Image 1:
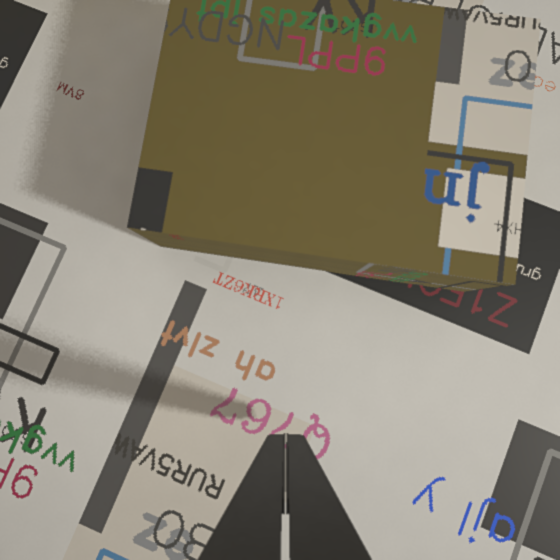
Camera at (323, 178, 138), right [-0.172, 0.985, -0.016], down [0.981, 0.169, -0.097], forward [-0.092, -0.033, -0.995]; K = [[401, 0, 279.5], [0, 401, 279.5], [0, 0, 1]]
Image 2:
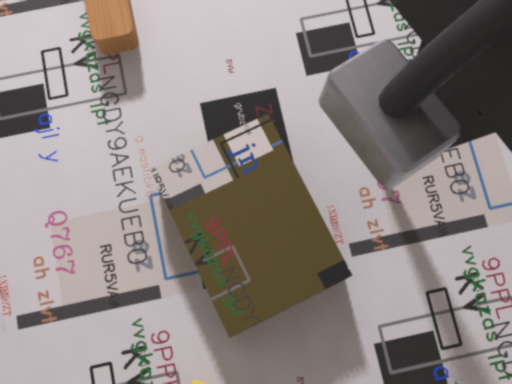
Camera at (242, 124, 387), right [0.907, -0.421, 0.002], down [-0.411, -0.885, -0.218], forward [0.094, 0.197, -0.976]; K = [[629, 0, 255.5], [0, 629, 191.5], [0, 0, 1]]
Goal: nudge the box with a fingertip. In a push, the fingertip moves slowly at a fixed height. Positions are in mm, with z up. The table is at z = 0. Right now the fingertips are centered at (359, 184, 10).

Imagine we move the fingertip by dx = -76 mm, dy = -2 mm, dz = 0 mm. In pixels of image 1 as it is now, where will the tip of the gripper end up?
(318, 200)

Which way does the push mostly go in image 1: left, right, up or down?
up

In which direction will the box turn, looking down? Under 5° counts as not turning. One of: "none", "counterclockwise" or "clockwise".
none
